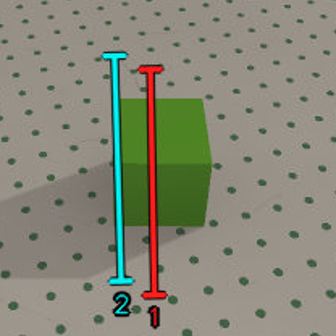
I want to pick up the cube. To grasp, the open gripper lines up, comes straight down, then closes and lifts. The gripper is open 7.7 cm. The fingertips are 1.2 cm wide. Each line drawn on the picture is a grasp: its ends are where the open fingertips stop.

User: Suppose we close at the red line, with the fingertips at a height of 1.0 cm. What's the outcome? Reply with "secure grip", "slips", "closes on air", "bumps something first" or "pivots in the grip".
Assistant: secure grip
